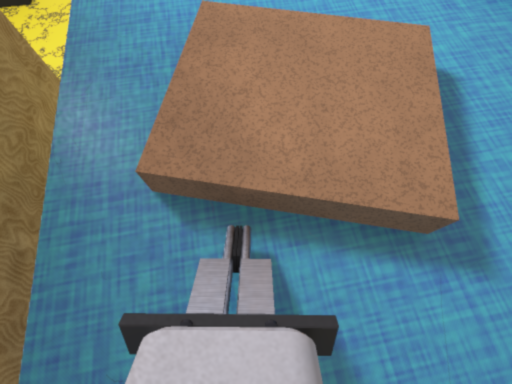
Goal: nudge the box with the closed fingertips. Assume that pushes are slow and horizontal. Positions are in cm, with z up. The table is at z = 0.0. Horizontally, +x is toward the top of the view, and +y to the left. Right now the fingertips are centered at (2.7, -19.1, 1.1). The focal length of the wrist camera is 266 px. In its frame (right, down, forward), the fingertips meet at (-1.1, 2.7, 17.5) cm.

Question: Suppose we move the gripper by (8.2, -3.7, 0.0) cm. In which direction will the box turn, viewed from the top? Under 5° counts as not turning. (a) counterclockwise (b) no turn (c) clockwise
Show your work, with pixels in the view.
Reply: The push goes from (239, 233) to (289, 131).
In the view, it goes mostly up.
The center of mass is at (300, 102). Projected to the push's height, it's at (299, 106).
The push's line passes through the center of mass.
Pushing up, through the center of mass, slides it with almost no turn.
Answer: b

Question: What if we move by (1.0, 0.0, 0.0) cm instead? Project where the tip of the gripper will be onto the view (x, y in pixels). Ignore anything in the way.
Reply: (239, 218)

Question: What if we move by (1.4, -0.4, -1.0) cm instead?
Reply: (245, 218)
